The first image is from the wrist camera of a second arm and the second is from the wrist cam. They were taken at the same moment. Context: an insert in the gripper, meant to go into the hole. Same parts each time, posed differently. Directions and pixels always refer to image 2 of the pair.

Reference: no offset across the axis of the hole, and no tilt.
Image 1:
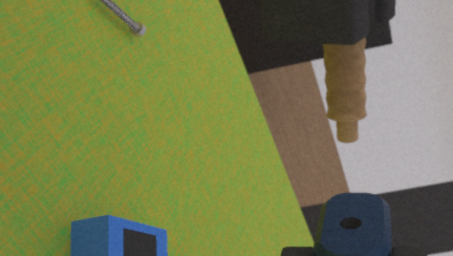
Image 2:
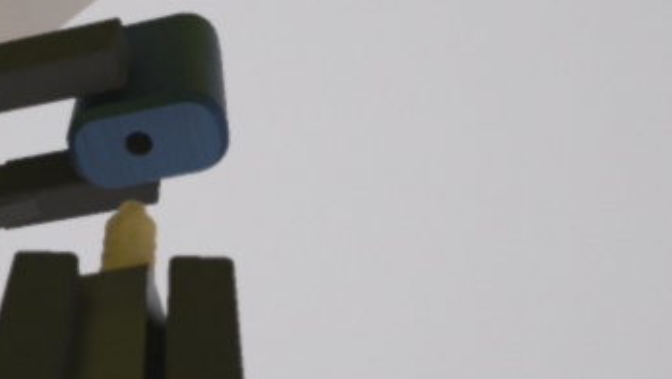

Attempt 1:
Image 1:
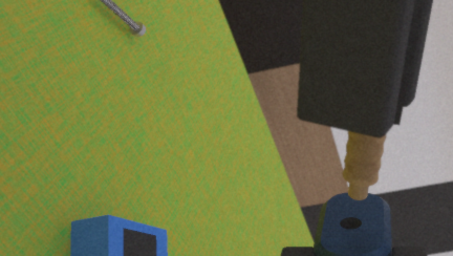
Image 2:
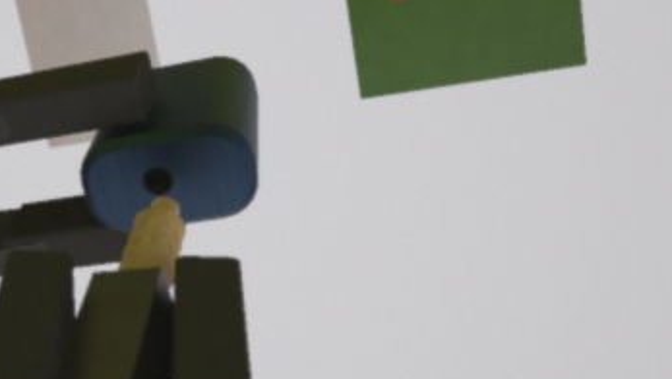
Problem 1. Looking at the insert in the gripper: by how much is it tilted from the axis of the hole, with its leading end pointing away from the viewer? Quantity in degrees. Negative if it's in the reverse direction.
-10
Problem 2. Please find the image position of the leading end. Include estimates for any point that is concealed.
(165, 207)
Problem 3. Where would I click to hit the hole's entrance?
(157, 181)
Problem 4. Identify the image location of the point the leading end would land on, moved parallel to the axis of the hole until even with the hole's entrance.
(169, 189)

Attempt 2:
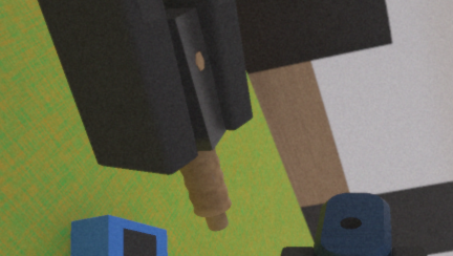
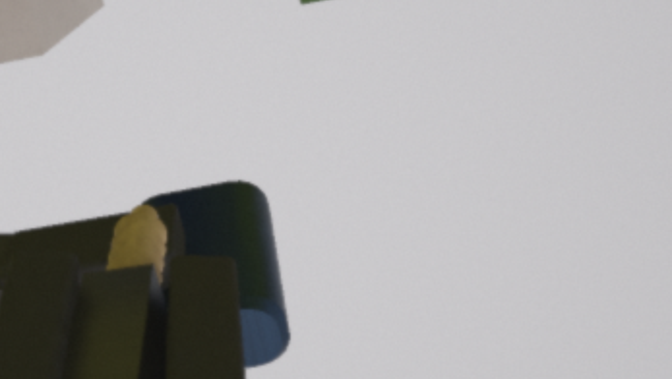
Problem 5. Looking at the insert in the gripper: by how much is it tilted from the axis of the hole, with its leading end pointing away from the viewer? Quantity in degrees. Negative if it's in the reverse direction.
2
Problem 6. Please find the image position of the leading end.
(143, 215)
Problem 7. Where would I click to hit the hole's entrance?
(198, 344)
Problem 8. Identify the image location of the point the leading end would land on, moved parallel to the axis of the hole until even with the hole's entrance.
(144, 212)

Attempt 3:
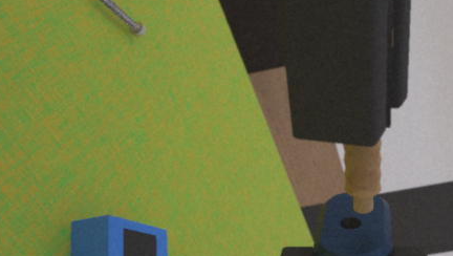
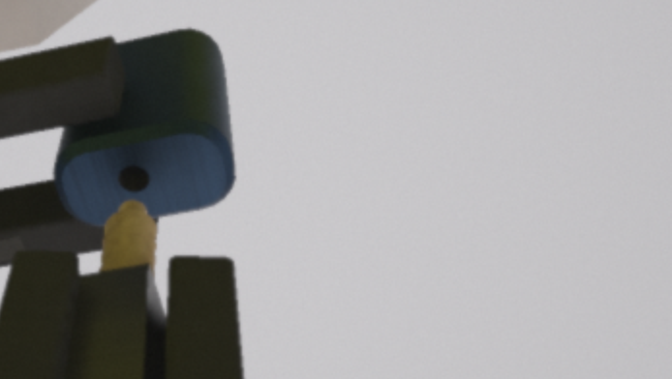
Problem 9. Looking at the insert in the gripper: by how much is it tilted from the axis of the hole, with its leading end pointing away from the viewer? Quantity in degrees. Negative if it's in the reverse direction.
0
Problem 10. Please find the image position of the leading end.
(132, 211)
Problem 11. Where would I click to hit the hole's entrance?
(133, 179)
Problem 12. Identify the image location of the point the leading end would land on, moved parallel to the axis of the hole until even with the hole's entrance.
(134, 195)

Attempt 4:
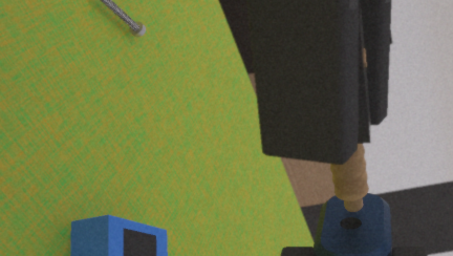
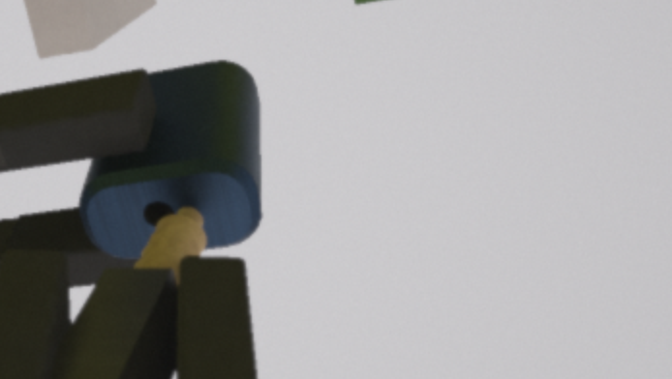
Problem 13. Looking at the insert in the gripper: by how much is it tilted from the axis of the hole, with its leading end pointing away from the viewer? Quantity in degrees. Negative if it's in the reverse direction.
0
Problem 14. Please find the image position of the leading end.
(189, 218)
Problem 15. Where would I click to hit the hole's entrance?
(158, 214)
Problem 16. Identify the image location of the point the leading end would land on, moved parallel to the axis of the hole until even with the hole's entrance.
(190, 213)
